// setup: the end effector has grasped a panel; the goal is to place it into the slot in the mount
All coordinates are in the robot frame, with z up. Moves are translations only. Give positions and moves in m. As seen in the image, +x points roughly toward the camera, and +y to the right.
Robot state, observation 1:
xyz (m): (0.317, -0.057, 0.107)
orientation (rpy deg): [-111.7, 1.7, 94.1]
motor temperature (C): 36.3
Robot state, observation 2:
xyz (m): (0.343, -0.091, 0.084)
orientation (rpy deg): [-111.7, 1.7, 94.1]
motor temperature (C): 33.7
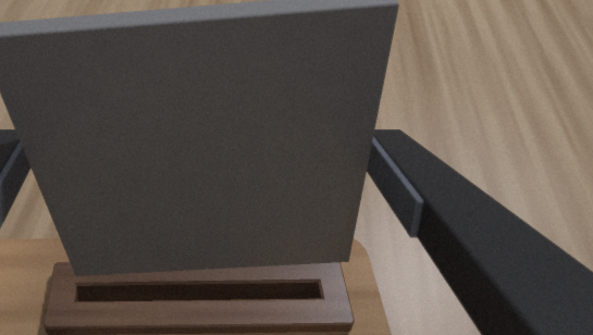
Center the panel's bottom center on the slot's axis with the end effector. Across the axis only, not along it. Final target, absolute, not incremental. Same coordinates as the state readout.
(0.341, -0.094, 0.084)

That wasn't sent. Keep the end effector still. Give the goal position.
(0.343, -0.091, 0.084)
